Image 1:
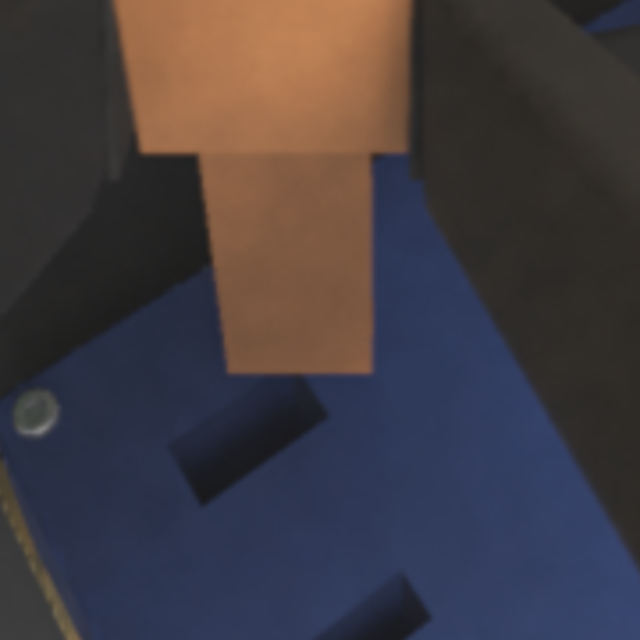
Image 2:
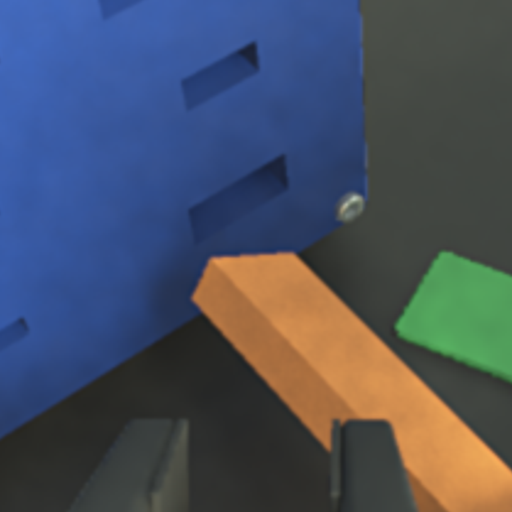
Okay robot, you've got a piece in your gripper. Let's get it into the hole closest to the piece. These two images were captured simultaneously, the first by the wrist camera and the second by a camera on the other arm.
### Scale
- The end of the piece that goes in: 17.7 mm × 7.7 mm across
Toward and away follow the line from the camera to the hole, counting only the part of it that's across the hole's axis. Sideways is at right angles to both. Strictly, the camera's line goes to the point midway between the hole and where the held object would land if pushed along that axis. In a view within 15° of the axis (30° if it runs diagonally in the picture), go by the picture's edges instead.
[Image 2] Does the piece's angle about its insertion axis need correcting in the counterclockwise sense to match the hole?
Yes.
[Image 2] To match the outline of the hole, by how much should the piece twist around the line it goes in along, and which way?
Anticlockwise, 35°.
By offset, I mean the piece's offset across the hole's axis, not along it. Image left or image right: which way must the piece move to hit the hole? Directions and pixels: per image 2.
Image right
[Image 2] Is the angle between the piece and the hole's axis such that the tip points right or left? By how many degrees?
0°
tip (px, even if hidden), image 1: (301, 346)
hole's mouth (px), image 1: (248, 430)
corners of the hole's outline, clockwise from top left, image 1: (166, 445), (292, 359), (330, 416), (201, 507)
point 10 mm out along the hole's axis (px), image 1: (244, 395)
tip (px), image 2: (239, 271)
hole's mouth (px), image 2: (240, 199)
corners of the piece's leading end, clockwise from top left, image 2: (209, 259), (281, 254), (268, 281), (196, 288)
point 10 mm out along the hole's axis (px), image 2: (275, 234)
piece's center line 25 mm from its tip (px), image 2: (337, 374)
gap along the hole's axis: 12.3 mm
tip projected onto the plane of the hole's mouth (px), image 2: (196, 225)
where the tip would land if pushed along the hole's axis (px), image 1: (304, 390)
